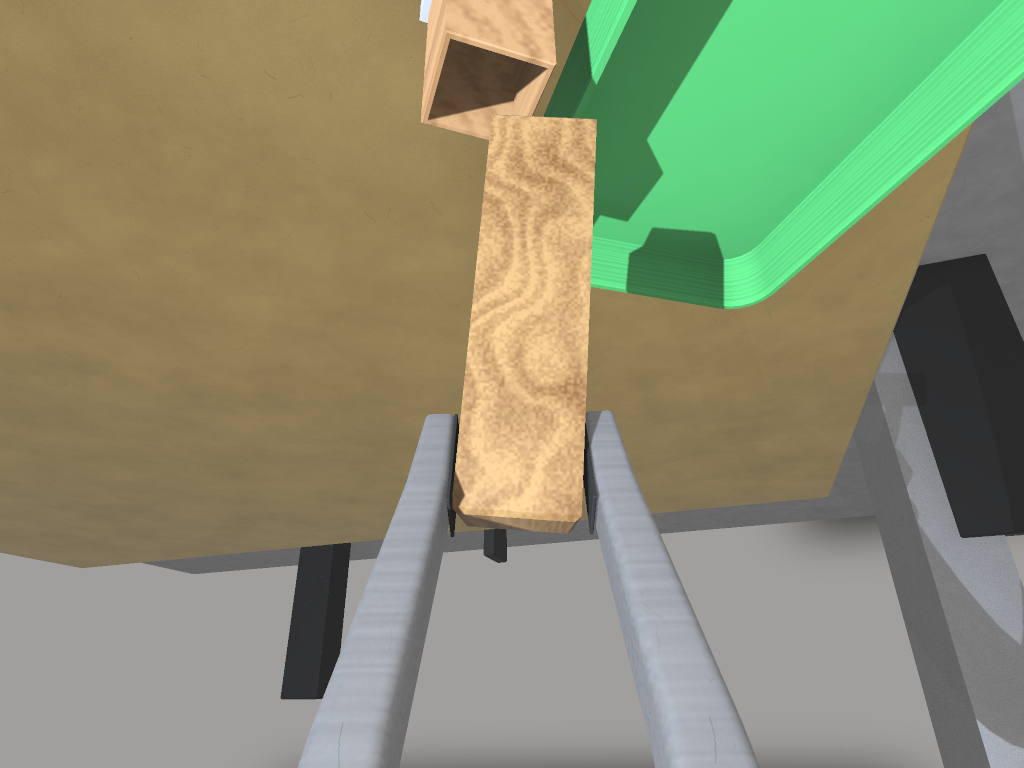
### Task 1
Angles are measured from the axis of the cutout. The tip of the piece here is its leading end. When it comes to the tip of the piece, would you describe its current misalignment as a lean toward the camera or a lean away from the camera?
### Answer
Toward
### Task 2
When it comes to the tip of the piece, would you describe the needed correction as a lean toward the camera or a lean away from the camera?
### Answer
Away
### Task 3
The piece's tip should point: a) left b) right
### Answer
a
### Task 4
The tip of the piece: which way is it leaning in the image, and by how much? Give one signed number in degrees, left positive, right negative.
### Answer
-5°
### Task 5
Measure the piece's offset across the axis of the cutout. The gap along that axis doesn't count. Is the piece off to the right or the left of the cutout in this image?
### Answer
The right
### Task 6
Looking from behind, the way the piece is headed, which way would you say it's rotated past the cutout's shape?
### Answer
Counterclockwise.
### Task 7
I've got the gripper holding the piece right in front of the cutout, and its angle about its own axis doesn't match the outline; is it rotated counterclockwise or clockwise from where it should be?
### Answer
It's rotated 20° counterclockwise from where it should be.
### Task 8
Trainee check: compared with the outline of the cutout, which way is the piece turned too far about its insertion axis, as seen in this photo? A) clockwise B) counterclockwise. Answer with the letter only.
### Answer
B
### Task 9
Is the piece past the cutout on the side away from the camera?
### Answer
Yes
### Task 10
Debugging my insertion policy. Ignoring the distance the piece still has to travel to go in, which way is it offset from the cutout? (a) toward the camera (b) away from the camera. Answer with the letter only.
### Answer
b
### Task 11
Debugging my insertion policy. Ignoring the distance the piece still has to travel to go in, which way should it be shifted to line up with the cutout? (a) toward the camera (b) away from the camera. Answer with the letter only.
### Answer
a
